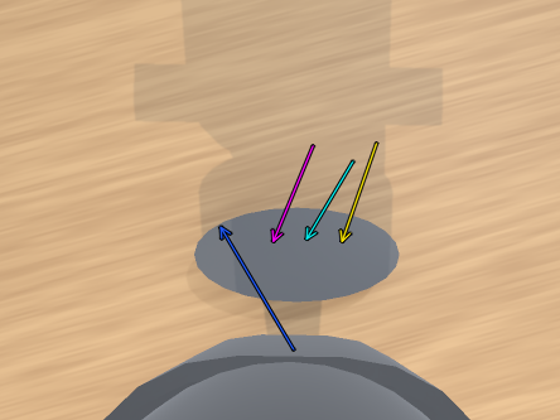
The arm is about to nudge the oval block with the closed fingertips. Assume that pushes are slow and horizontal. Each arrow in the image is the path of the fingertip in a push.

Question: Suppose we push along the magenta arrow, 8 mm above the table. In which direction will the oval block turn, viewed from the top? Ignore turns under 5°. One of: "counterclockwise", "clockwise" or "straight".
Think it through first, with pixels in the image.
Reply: The push goes from (313, 145) to (273, 241).
In the image, it goes mostly down.
The center of mass is at (296, 256).
The push's line passes left of the center of mass.
Pushing down, left of the center of mass, turns it counterclockwise.
Answer: counterclockwise
